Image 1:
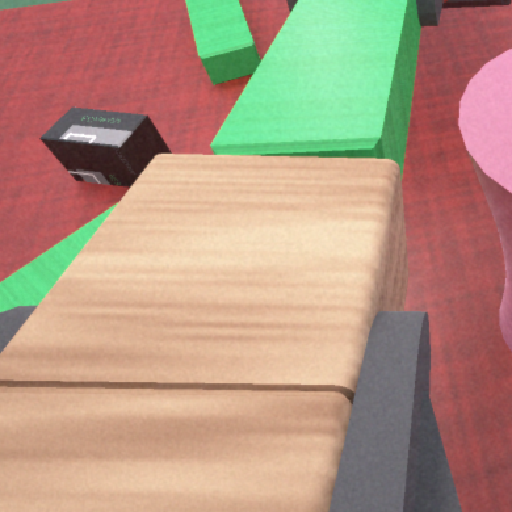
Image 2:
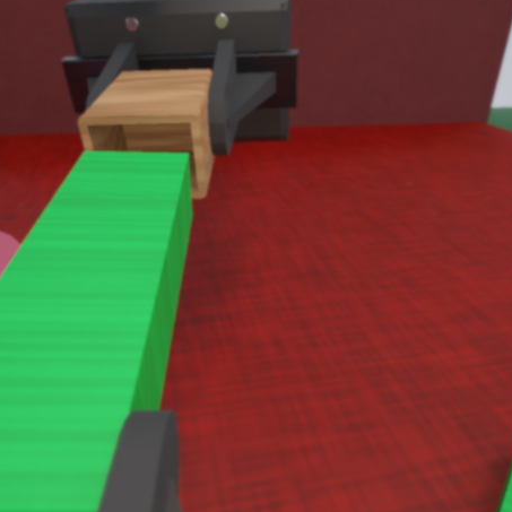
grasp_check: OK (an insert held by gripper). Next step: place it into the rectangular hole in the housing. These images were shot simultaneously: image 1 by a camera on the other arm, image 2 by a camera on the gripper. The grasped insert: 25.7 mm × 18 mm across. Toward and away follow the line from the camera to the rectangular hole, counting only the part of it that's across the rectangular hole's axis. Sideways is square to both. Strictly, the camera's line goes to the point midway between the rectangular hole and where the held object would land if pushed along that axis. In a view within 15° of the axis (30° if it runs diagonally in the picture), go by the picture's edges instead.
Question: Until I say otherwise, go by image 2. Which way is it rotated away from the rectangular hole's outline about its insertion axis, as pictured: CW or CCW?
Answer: CW
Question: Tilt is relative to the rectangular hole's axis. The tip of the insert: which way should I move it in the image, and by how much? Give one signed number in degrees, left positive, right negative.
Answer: -2°
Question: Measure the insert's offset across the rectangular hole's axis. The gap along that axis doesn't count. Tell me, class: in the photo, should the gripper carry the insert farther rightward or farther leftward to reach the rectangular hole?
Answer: It should carry it farther leftward.
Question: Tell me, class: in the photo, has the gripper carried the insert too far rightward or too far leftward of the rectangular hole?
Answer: It has carried it too far rightward.
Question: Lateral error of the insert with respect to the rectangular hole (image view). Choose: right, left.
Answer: Right
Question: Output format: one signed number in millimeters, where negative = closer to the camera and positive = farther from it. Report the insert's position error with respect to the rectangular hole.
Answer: 1.6
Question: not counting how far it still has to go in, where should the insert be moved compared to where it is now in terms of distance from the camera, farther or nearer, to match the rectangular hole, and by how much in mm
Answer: nearer, 1.6 mm
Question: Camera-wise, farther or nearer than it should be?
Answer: Farther
